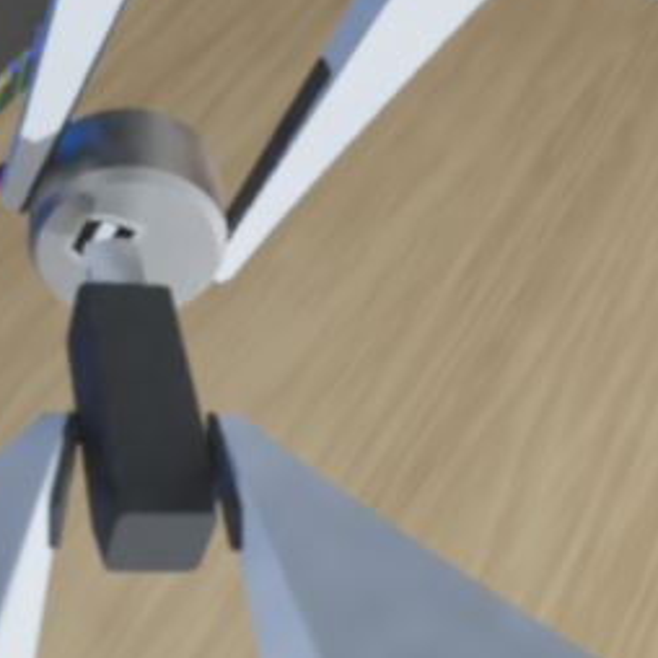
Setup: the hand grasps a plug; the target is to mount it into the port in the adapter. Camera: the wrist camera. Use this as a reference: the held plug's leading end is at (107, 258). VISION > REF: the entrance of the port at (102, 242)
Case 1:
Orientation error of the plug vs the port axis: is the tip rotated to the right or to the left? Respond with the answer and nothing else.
left

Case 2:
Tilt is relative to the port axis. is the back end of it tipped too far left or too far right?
right

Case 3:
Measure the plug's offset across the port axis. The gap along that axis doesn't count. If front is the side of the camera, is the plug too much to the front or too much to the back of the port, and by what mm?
Too much to the front, 2.2 mm.

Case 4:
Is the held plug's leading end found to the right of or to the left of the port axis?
right

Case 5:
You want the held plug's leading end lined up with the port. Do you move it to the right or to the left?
left

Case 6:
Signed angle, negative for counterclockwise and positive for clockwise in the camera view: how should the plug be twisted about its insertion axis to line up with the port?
14.5°

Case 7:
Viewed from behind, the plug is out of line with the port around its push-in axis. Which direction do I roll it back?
Clockwise

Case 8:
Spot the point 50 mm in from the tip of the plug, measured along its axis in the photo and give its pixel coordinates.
(159, 539)

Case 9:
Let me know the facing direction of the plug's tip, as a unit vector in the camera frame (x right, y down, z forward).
[-0.11, -0.72, 0.68]

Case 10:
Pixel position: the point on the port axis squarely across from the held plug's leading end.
(102, 269)

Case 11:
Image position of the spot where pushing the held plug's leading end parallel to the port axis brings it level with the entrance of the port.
(106, 230)
